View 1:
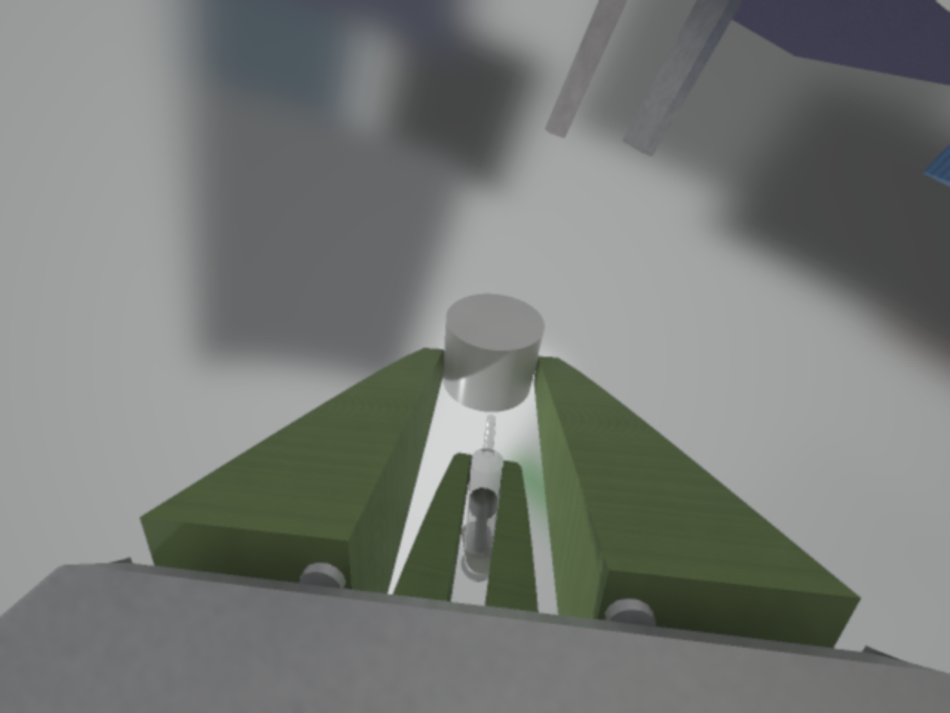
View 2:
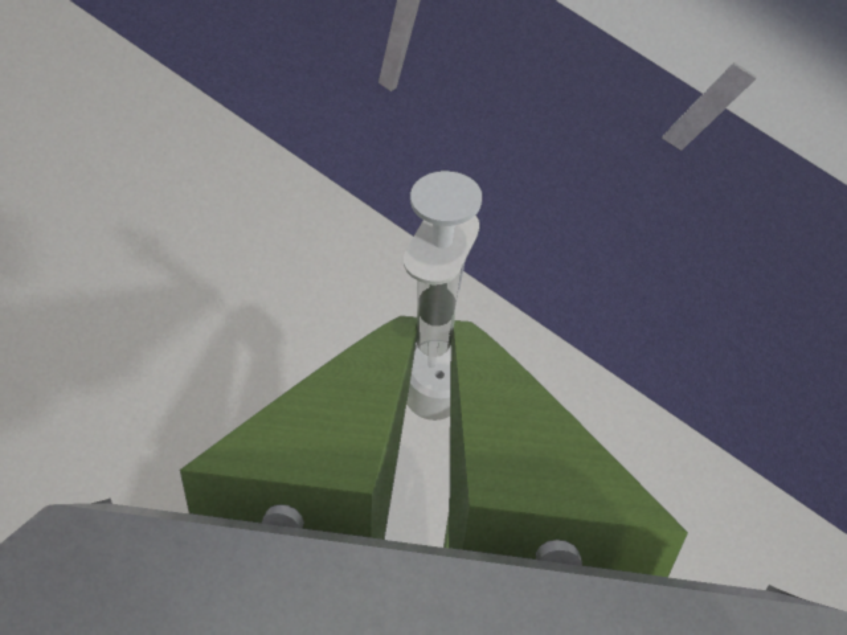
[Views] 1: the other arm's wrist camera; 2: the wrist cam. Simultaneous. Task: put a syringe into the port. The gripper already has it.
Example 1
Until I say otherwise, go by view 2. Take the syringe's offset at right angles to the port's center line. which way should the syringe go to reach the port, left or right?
right
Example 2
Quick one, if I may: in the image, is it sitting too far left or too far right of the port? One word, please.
left
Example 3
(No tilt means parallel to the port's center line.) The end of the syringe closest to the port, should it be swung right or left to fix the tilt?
It should be swung left.
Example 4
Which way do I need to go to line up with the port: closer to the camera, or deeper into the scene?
Deeper into the scene.
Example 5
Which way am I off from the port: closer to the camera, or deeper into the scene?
Closer to the camera.
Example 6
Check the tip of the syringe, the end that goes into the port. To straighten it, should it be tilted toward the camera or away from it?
Toward the camera
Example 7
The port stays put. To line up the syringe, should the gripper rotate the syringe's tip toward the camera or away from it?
Rotate the tip 7° toward the camera.
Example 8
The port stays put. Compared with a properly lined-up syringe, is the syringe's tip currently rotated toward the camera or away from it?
The tip is rotated 7° away from the camera.
